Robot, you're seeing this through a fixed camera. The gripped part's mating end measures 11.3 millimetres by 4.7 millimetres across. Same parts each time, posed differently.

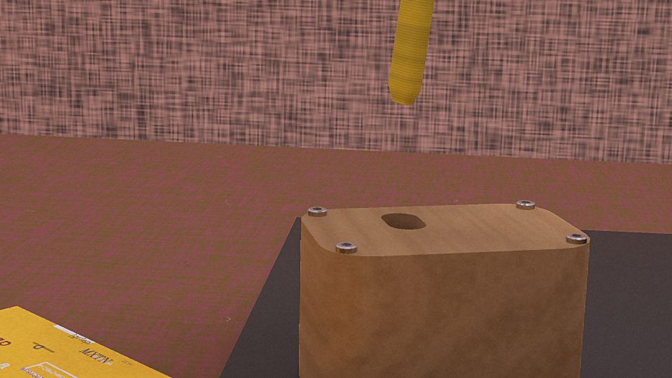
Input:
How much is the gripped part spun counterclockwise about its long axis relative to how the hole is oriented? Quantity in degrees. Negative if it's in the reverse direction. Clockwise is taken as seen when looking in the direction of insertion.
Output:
+17
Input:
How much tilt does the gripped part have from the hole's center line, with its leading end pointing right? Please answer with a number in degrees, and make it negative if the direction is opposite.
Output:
-6
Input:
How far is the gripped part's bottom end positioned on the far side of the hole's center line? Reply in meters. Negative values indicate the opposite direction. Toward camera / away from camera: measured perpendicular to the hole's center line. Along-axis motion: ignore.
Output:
-0.0024
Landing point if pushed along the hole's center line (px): (397, 223)

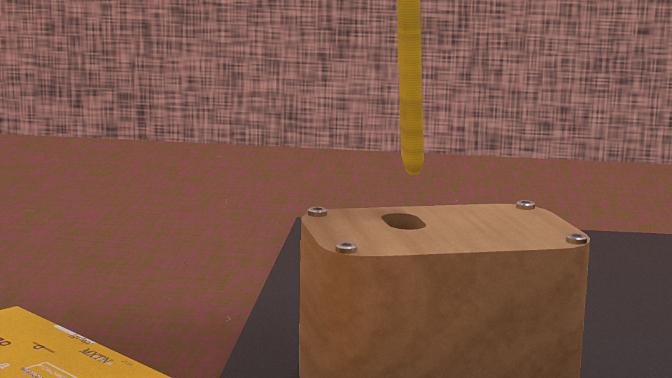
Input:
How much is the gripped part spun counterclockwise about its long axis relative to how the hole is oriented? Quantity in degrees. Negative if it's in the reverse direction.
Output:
-4
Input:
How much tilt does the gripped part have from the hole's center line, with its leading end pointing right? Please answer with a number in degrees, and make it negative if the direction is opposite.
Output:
+4
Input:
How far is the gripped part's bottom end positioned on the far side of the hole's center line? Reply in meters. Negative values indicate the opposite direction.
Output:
+0.0071
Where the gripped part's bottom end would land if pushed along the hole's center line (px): (411, 214)

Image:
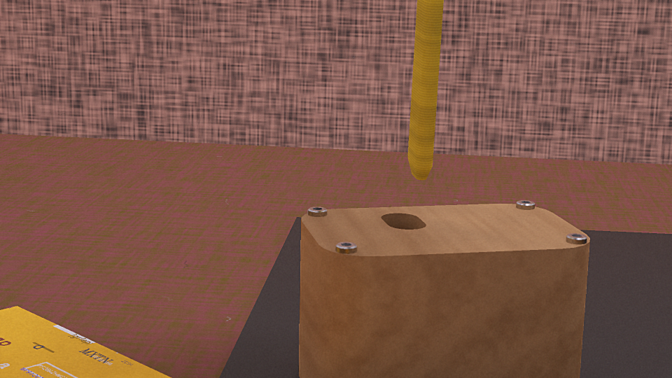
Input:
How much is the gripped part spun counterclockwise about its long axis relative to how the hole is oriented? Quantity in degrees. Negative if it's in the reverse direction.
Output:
0
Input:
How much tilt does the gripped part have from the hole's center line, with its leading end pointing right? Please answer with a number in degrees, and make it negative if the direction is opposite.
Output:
-1
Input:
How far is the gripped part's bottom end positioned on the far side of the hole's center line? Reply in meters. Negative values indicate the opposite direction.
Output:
+0.0012
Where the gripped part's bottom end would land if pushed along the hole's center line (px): (417, 220)

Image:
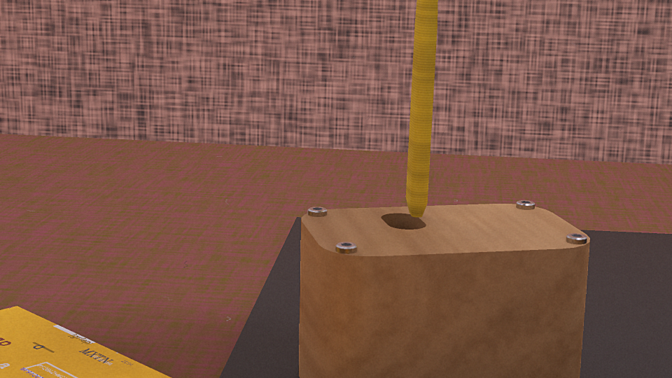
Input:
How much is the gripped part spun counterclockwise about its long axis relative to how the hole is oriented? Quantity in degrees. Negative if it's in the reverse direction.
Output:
-7
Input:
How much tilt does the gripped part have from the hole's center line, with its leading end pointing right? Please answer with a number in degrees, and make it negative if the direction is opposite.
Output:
-1
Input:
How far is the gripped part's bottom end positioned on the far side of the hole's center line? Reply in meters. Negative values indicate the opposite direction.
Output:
+0.0024
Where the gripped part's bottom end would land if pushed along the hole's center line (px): (415, 219)

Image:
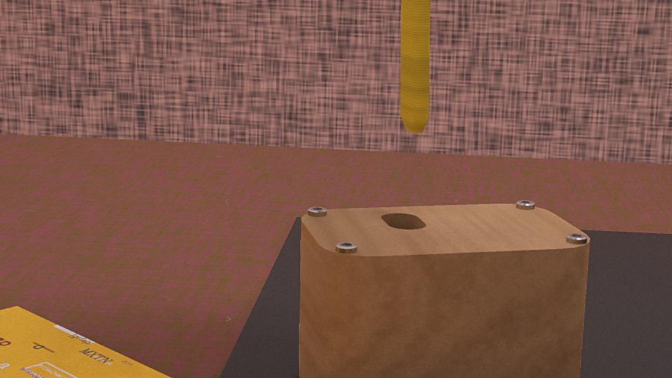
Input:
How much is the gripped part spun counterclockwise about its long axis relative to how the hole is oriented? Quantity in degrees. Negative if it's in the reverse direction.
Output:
+9
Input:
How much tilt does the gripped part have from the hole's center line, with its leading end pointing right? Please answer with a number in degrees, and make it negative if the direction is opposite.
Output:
+1
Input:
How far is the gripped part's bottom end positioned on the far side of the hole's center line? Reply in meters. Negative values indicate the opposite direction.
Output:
+0.0070
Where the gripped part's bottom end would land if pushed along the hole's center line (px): (410, 214)

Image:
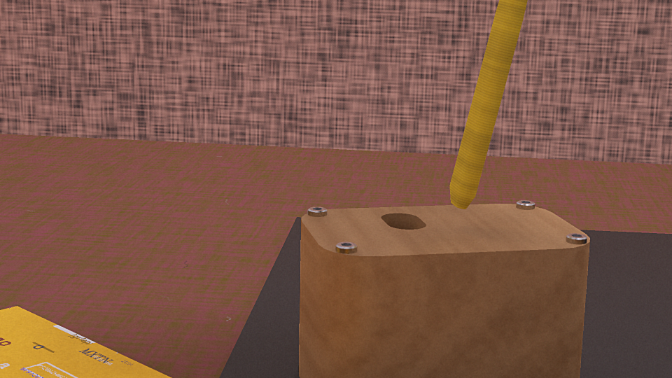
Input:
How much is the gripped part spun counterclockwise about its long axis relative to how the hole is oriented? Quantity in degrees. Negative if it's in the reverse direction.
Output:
0
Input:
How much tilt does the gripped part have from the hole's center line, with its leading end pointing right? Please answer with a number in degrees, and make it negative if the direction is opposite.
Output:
-12
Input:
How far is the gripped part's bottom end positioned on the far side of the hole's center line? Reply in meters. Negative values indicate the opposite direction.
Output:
-0.0053
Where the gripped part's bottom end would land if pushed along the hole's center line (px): (457, 228)
